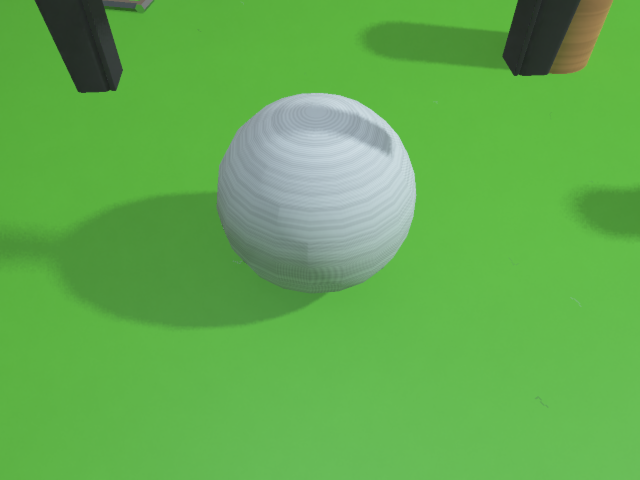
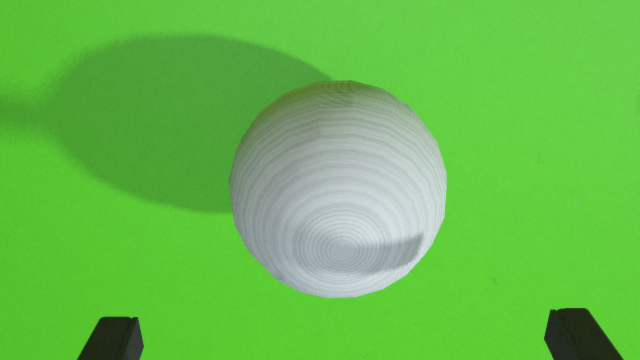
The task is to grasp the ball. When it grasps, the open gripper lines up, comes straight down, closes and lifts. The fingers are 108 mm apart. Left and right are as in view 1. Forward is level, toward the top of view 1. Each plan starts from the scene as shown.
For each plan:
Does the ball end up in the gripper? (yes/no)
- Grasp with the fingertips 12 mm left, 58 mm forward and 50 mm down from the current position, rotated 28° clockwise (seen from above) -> no
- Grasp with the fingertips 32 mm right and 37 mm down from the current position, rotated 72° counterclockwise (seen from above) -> no
